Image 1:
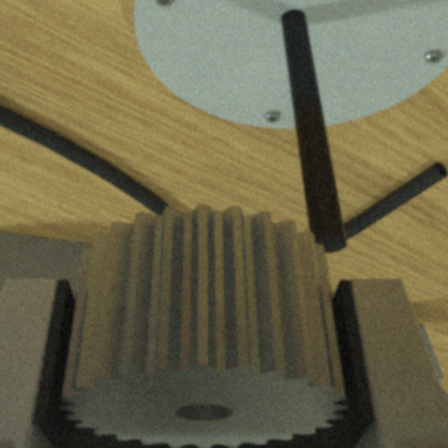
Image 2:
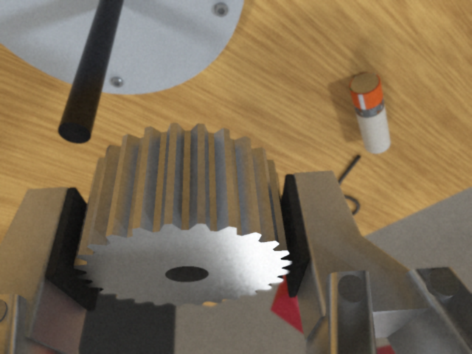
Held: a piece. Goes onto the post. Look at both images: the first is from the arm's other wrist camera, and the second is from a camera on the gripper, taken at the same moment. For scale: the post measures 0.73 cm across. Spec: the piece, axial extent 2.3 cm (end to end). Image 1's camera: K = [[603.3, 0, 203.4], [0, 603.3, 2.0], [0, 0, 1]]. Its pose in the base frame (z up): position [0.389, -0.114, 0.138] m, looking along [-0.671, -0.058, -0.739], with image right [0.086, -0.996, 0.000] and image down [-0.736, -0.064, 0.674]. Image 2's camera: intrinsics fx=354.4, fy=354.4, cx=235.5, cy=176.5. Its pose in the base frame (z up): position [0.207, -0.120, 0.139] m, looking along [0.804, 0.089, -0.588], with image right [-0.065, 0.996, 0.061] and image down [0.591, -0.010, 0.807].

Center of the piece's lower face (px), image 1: (203, 266)
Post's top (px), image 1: (329, 245)
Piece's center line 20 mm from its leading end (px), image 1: (203, 393)
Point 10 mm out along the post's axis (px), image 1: (337, 295)
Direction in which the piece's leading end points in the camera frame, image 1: [0.00, -0.67, 0.74]
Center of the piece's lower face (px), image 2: (188, 186)
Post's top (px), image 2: (74, 133)
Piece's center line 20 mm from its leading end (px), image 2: (187, 262)
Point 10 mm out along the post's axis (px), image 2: (65, 166)
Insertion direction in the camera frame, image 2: [-0.06, -0.81, 0.59]
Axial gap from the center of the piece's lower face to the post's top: 9.4 mm
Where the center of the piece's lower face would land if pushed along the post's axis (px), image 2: (189, 156)
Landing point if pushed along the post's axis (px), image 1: (203, 217)
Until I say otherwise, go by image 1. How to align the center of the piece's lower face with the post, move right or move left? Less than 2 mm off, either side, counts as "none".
Right
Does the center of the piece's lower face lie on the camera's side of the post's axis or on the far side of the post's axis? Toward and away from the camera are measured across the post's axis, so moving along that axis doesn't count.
Camera's side
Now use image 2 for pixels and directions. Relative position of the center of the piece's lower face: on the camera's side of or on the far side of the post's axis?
Far side
